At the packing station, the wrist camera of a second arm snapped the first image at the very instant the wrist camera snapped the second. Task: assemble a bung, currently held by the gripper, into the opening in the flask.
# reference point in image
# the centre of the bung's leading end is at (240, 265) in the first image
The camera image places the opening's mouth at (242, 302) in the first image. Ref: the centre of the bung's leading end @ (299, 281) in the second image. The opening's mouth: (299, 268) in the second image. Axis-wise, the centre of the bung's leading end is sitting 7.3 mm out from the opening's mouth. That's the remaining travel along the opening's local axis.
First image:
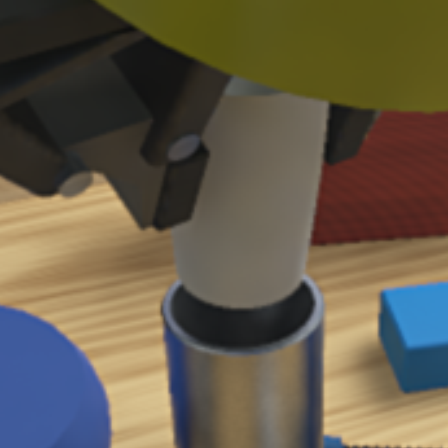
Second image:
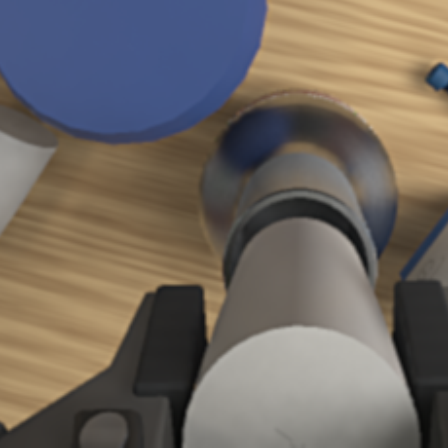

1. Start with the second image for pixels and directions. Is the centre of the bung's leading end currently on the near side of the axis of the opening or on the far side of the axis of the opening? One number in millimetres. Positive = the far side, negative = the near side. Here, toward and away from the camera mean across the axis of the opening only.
-0.1
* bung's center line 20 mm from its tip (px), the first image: (242, 162)
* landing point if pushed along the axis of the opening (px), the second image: (299, 267)
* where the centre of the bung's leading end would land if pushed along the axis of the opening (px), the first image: (242, 302)

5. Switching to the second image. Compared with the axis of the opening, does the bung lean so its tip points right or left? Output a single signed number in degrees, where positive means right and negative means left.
0
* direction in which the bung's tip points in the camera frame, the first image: [-0.07, 0.73, 0.68]
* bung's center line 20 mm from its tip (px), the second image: (300, 347)

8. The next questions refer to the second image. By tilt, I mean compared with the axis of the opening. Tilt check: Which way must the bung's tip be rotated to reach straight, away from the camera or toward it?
The tip must be rotated 6° away from the camera.

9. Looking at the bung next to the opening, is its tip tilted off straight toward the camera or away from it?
Its tip is tilted off toward the camera.
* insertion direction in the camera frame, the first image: [-0.02, 0.78, 0.62]
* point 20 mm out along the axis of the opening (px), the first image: (238, 198)
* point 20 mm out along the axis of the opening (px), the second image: (300, 312)

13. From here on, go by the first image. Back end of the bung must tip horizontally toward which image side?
Left

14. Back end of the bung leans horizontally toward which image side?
Right
